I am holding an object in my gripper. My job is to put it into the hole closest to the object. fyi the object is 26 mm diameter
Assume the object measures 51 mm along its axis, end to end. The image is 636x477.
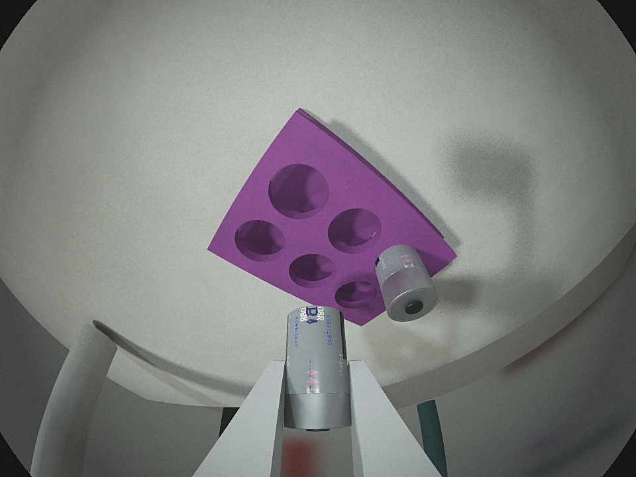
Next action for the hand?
Swing the object's rear end 10 deg nearer to the camera, pivoting on its tip. Move the object 1 mm to the left and 1 mm nearer to the camera. Then slide it straight in.
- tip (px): (315, 317)
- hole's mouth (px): (312, 272)
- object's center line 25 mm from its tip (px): (316, 370)
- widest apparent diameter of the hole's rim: 48 px
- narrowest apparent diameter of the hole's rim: 34 px
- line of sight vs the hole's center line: 44 deg
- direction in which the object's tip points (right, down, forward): [-0.02, -0.73, 0.69]
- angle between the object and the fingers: 20 deg
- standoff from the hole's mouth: 29 mm
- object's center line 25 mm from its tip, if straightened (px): (315, 367)
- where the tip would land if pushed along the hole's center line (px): (315, 274)
